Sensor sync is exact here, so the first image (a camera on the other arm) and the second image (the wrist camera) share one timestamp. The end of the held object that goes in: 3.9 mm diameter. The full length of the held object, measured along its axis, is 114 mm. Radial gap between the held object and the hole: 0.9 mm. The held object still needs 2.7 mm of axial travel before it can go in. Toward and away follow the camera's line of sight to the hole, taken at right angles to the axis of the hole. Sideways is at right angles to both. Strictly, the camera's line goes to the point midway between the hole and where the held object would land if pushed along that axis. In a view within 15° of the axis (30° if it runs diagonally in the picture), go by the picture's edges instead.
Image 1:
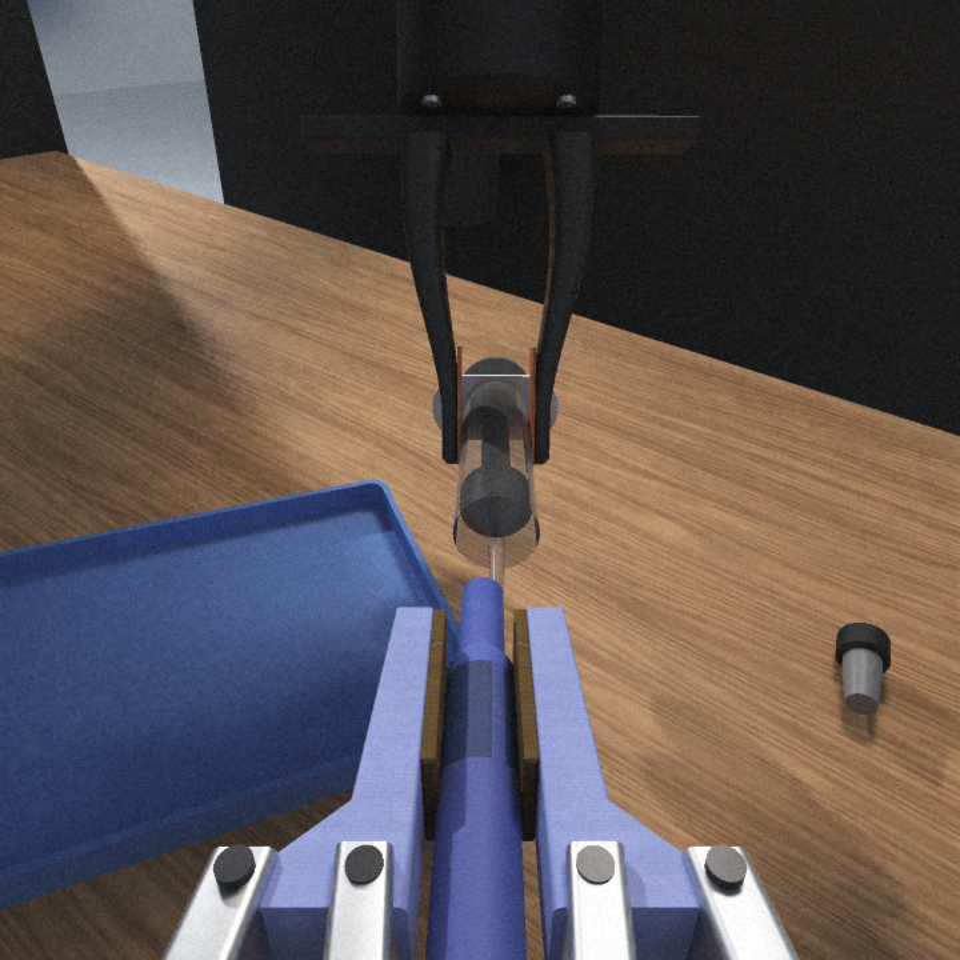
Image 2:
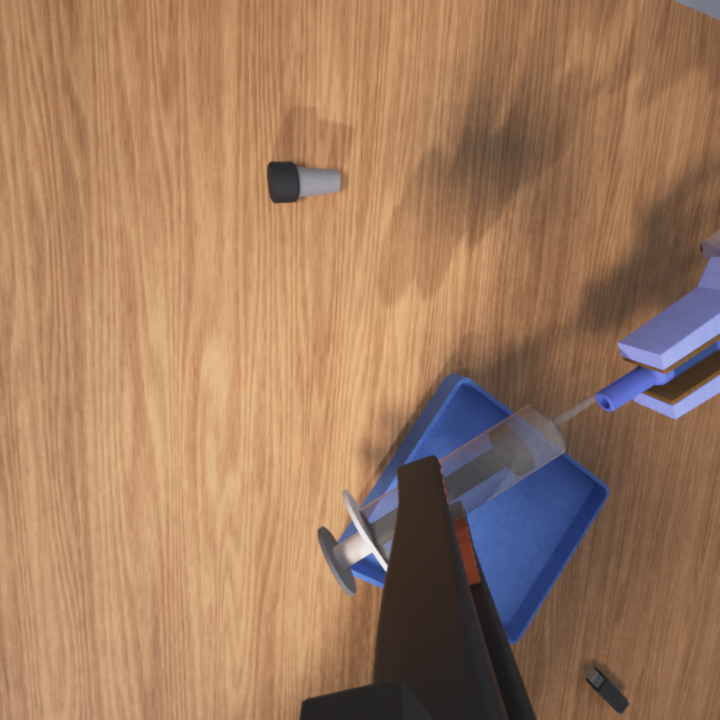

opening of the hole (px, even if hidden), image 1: [482, 592]
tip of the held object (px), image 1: [497, 590]
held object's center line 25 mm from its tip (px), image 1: [496, 527]
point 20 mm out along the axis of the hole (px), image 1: [483, 538]
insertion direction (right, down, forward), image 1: [-0.01, 0.49, -0.87]
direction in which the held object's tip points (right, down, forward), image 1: [-0.01, 0.49, -0.87]
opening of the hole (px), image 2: [603, 402]
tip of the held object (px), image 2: [592, 398]
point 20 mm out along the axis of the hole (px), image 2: [560, 429]
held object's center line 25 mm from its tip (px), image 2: [538, 432]
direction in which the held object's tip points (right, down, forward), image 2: [0.86, -0.51, 0.07]
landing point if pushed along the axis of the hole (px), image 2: [598, 394]
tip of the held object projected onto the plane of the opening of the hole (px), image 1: [497, 598]
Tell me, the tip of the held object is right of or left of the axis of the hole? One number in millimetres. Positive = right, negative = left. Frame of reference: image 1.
3
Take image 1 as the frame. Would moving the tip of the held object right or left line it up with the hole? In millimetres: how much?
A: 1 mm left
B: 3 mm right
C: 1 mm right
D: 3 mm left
D
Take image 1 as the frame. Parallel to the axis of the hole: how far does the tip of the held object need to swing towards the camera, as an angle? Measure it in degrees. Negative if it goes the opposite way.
0
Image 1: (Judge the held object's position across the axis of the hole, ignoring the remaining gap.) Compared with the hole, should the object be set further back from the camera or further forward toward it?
Further forward
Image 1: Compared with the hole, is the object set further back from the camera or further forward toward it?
Further back
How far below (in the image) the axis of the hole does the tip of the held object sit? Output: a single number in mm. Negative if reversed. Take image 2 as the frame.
-3
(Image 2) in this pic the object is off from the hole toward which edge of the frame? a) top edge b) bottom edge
a
